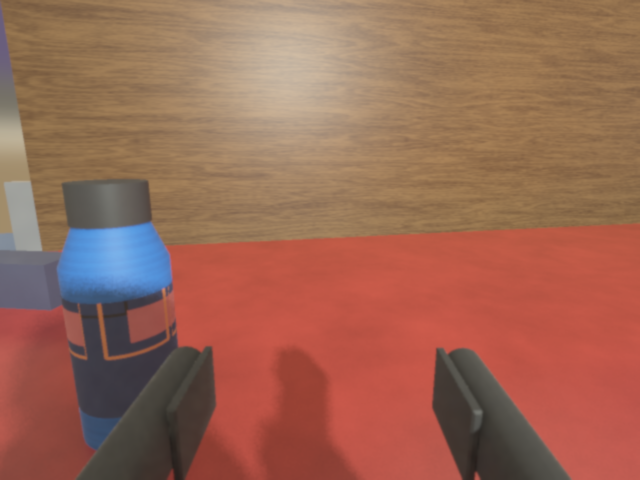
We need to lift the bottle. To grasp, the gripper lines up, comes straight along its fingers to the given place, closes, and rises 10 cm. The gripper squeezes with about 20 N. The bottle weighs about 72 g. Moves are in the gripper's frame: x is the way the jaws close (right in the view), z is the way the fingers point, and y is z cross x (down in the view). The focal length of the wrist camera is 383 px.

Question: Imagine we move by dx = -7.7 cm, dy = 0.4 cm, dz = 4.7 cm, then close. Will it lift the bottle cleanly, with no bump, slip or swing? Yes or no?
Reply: Yes

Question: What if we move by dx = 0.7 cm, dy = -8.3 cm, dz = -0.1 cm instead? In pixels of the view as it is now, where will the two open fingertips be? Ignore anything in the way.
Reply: (221, 47) and (489, 46)

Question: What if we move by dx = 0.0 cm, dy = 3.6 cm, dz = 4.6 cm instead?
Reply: (251, 390) and (396, 391)
